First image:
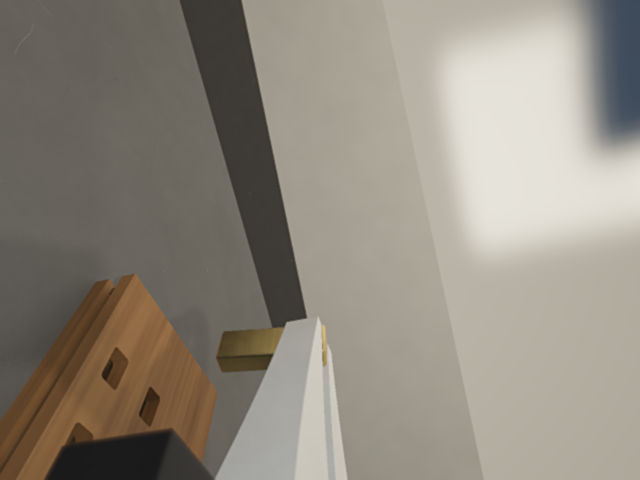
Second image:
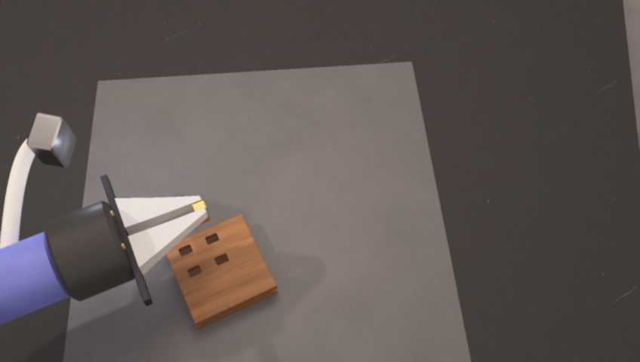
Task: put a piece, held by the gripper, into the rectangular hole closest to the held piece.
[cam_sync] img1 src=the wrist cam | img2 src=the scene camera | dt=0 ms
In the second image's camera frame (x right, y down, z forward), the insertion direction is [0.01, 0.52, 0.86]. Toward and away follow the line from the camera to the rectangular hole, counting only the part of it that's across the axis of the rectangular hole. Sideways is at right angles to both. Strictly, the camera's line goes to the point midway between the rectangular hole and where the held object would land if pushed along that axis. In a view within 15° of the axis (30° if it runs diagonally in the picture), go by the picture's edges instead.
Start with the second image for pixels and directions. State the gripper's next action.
Swing the piece's back end 9 degrees further from the camera, pivoting on its tip. Move the piece 2.4 mm to the right and 1.3 mm nearer to the camera. Then slide it straight in.
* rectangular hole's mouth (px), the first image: (115, 368)
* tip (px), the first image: (221, 351)
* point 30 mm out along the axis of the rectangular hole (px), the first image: (195, 353)
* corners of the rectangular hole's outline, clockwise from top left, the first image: (116, 345), (129, 361), (115, 391), (100, 375)
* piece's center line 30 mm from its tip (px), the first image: (312, 345)
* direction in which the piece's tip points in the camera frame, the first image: [-1.00, 0.08, 0.05]
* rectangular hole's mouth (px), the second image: (212, 238)
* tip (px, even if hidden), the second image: (203, 219)
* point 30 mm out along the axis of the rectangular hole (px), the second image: (207, 224)
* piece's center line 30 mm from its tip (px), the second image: (199, 207)
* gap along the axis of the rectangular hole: 40.4 mm
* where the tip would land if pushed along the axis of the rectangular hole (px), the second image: (209, 238)
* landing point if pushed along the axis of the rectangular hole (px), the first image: (110, 371)
